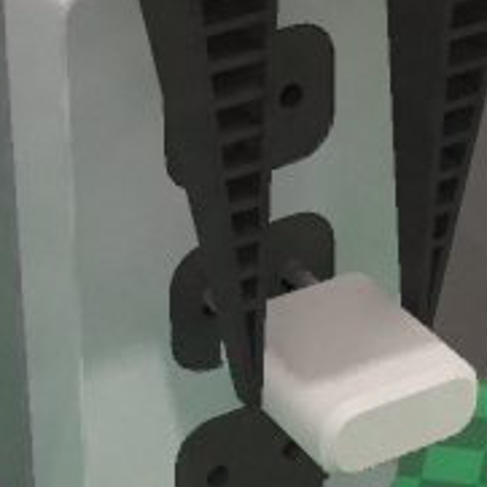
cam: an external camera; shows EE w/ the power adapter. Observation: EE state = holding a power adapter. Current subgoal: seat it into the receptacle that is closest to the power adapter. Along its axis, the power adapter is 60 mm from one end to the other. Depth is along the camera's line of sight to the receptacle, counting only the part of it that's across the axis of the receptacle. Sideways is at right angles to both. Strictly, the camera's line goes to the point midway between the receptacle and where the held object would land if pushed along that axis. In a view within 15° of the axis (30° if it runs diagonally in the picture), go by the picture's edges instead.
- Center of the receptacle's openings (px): [253, 292]
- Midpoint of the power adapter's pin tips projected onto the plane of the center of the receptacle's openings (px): [249, 280]
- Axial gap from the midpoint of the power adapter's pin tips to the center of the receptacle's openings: 0.2 mm
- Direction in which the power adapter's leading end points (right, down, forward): [-0.51, -0.40, 0.76]
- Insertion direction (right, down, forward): [-0.51, -0.40, 0.76]
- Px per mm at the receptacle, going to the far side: 3.5
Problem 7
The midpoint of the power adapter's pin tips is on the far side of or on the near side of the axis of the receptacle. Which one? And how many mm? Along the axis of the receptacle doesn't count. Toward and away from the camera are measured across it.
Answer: 3.3 mm to the near side
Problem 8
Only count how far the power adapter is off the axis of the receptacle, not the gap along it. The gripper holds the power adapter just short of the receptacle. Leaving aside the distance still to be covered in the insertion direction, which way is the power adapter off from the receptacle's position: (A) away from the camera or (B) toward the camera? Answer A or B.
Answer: B
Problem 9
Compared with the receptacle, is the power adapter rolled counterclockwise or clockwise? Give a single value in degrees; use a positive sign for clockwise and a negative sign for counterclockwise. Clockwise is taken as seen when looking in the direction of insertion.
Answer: 0
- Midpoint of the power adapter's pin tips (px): [249, 280]
